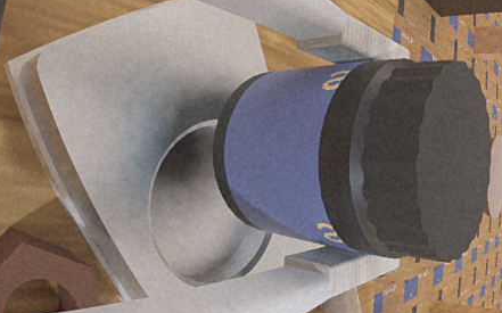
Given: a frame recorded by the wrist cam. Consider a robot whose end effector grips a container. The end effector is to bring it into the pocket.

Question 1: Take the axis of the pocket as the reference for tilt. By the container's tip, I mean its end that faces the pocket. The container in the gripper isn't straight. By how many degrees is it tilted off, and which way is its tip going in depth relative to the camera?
3°, tip away from the camera
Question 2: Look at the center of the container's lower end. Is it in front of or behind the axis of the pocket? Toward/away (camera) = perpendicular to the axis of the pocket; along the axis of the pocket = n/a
Behind
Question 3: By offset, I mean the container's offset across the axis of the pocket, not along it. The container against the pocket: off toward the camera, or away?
away
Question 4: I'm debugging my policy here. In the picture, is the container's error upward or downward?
Upward
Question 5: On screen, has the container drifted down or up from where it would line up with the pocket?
Up
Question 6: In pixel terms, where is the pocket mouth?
(221, 206)
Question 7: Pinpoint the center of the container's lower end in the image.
(273, 151)
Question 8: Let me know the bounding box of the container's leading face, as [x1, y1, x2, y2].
[214, 78, 319, 223]
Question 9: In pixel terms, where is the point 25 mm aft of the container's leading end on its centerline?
(334, 155)
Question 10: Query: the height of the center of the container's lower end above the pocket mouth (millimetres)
12.1 mm
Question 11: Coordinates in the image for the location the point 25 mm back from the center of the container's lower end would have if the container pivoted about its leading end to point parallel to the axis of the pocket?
(337, 155)
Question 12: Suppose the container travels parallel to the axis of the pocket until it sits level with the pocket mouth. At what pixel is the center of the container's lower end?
(247, 149)
